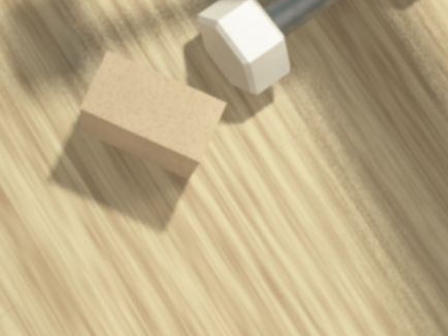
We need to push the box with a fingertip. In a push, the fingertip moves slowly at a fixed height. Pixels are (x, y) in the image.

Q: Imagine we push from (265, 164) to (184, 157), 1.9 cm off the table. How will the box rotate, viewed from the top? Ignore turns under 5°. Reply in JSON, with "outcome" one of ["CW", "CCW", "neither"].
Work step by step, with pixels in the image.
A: In the image, it goes mostly left.
The center of mass is at (149, 117). Projected to the push's height, it's at (148, 122).
The push's line passes below the center of mass.
Pushing left, below the center of mass, turns it clockwise.
Answer: {"outcome": "CW"}
